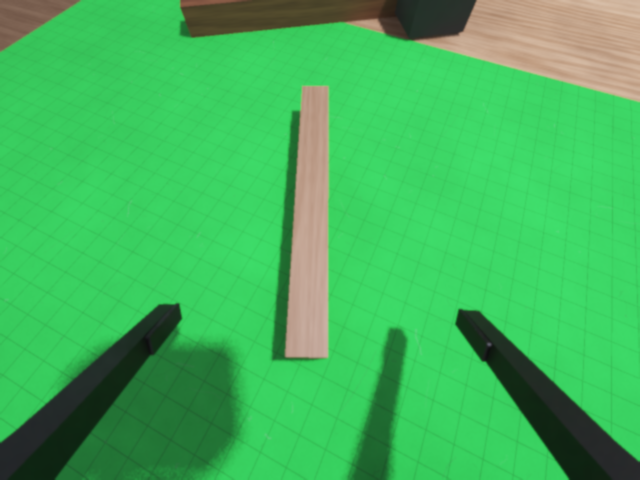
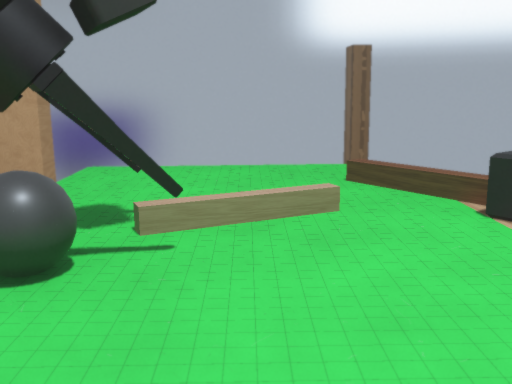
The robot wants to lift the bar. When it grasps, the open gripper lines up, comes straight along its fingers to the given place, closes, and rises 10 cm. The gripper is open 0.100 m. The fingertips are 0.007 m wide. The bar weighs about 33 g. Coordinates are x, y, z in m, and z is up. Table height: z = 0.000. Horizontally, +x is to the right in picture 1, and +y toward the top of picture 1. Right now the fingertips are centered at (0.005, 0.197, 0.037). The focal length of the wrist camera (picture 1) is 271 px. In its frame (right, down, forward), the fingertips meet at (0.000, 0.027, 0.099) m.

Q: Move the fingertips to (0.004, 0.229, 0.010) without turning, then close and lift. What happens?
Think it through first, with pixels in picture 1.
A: Open fingertips: (219, 255) and (416, 259)
Their height above the table: 0.010 m
Way in: clear.
The fingers overlap it by 0.018 m from their tips.
Width at the pads: 0.016 m
Once gripped, the pads press on it head-on.
Weight: about 33 g
Center of mass: (312, 199)
The pads can hold that.
Answer: It's held firmly, and lifts cleanly.

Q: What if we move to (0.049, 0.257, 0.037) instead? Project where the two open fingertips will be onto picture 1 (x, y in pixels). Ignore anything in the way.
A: (305, 176) and (523, 180)

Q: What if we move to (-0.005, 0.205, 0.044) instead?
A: (148, 281) and (430, 287)
